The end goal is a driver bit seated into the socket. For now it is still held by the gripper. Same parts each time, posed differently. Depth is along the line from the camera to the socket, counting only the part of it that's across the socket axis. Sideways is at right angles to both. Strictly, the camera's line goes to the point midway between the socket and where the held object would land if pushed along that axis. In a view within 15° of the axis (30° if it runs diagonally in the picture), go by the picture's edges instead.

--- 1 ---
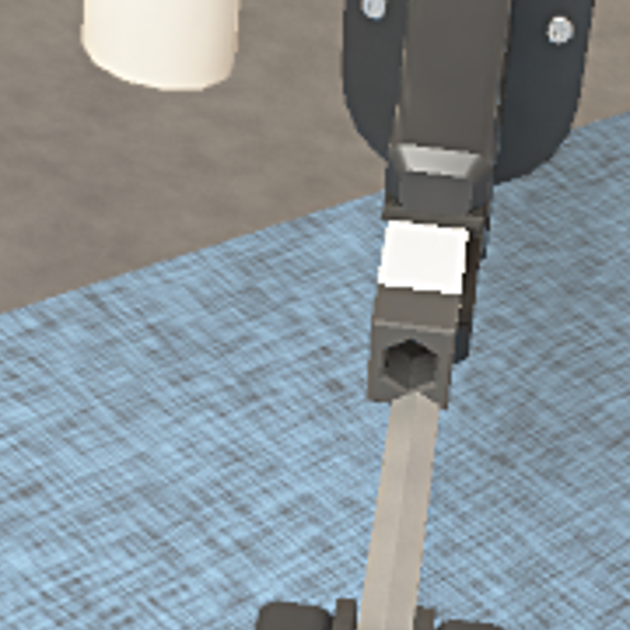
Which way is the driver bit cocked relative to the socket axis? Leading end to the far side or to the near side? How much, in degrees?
0°

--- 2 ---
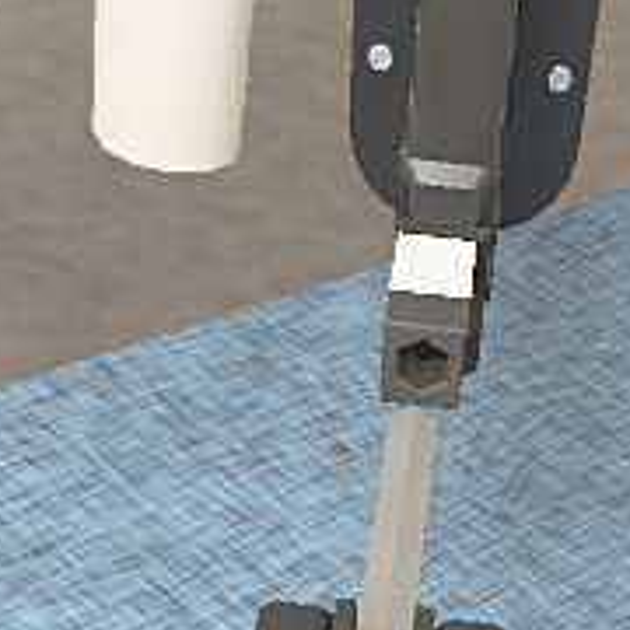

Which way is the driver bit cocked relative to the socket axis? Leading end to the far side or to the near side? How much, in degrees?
0°

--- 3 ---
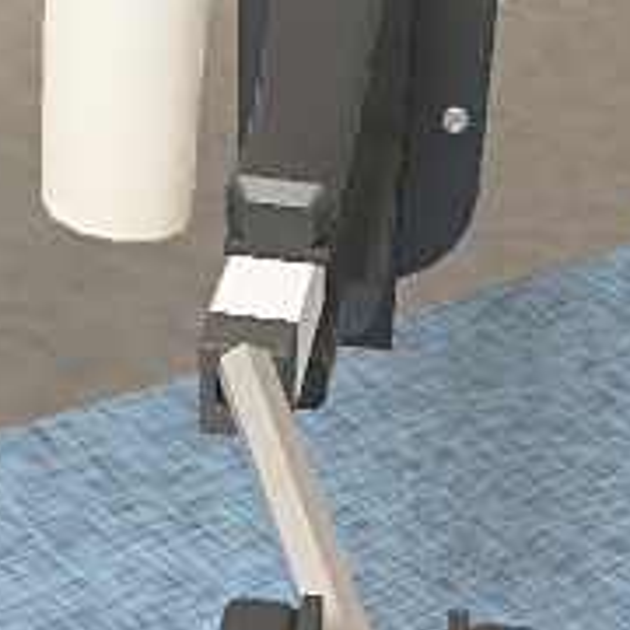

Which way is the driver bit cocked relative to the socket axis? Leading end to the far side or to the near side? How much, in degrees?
near side, 9°

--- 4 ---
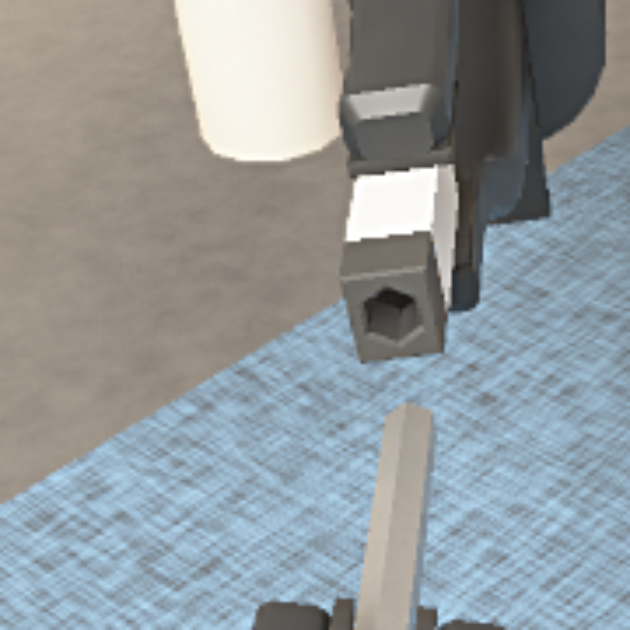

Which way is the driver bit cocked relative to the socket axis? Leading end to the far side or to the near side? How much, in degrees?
far side, 2°

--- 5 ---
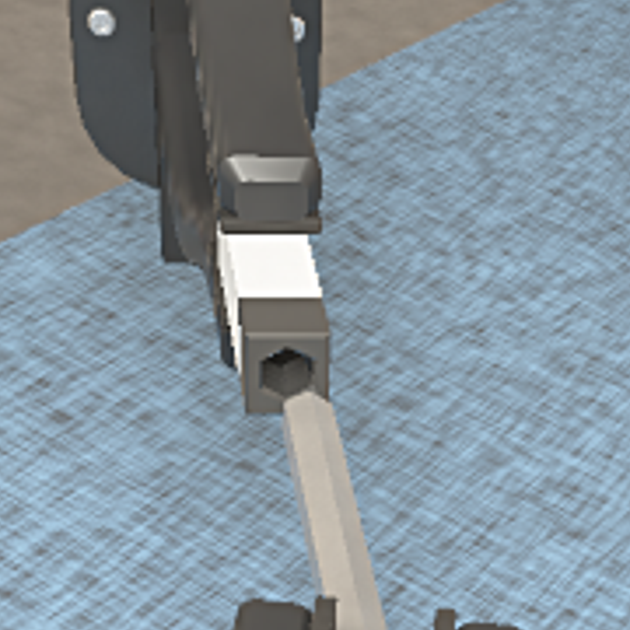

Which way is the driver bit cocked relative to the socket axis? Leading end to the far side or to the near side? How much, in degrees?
0°
